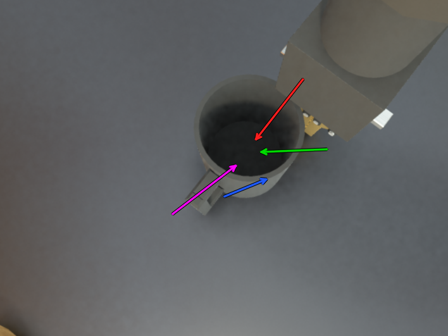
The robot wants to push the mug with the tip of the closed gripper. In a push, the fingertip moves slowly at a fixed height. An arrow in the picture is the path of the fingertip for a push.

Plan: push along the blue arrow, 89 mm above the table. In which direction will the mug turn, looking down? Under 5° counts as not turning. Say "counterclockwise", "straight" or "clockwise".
counterclockwise
